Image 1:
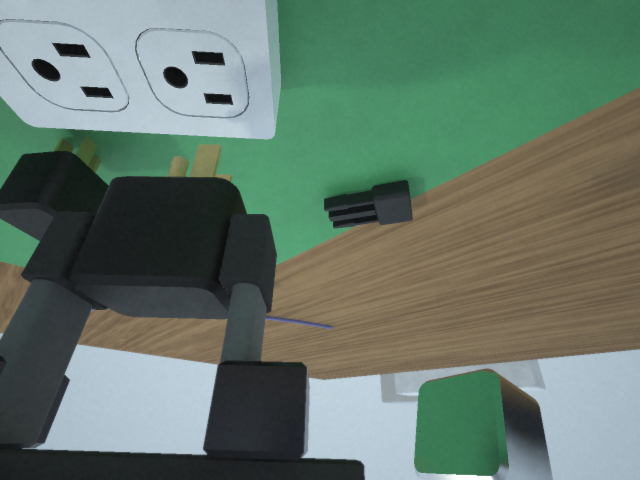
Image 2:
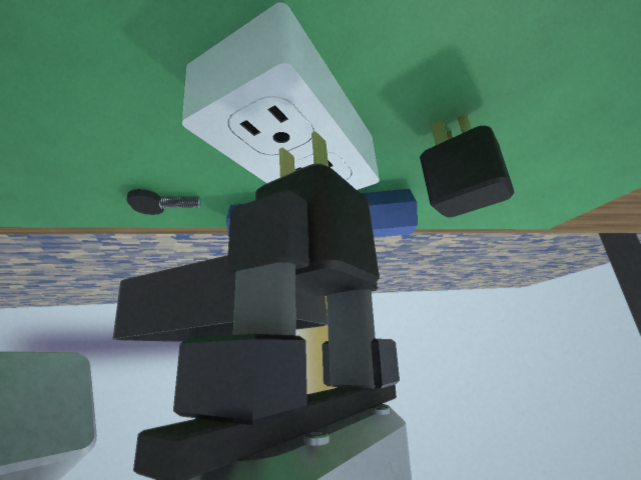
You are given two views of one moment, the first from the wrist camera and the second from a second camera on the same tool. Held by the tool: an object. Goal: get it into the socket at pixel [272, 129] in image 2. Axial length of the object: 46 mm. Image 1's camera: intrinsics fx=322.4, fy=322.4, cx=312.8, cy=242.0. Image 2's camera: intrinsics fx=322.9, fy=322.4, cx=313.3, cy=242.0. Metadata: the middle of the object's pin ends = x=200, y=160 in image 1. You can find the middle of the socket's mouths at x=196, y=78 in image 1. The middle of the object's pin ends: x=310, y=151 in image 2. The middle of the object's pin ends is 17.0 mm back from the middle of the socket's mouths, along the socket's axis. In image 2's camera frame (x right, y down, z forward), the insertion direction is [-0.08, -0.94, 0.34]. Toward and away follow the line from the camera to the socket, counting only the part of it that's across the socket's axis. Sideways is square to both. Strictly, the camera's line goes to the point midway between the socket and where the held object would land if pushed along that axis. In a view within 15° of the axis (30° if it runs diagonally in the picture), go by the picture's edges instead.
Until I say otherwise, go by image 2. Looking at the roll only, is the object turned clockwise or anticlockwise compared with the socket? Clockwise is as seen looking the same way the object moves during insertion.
anticlockwise
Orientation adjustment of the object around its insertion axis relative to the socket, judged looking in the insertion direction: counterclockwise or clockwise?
clockwise
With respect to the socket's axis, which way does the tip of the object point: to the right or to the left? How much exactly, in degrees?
0 deg
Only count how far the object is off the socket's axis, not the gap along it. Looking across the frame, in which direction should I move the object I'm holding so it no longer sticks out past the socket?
To the left.
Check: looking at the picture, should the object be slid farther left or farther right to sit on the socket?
Farther left
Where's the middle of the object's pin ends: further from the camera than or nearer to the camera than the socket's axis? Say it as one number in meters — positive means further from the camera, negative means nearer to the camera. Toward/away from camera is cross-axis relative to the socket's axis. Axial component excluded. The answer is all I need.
-0.0085
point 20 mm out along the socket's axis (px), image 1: x=180, y=126
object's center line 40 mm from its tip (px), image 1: x=166, y=281
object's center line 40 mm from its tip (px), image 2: x=320, y=265
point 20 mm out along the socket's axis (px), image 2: x=274, y=175
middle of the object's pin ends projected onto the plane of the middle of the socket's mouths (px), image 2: x=307, y=111
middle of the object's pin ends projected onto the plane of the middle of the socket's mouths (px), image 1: x=210, y=122
